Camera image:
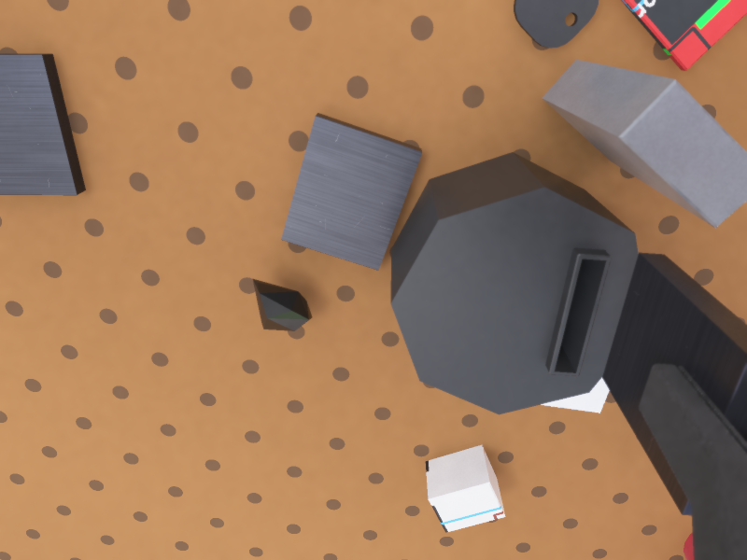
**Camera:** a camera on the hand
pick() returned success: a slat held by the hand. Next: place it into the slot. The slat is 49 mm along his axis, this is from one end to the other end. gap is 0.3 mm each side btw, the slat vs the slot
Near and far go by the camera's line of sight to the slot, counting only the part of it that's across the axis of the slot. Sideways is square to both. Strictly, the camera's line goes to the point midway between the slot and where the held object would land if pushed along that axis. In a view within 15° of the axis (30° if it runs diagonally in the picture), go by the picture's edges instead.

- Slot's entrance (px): [578, 319]
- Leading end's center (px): [631, 319]
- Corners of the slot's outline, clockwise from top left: [582, 258], [606, 260], [576, 373], [554, 371]
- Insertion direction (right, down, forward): [0.03, -0.43, 0.90]
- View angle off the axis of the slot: 35°
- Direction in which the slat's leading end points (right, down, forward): [0.04, -0.43, 0.90]
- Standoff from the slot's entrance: 15.9 mm
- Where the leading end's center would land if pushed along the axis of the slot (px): [610, 293]
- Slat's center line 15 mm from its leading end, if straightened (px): [654, 349]
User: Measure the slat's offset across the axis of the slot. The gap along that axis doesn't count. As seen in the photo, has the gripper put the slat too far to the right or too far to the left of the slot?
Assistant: It has put it too far to the right.
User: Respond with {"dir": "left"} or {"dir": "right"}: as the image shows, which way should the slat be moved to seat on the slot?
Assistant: {"dir": "left"}
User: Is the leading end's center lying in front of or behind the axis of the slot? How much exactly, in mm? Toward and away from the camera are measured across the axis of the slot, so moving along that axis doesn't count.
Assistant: In front, 2.2 mm
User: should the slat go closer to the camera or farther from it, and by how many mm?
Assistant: farther from the camera, 2.2 mm
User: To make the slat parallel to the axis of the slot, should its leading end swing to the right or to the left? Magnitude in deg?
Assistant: 0°
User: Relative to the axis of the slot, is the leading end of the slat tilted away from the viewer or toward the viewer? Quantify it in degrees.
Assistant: 0°
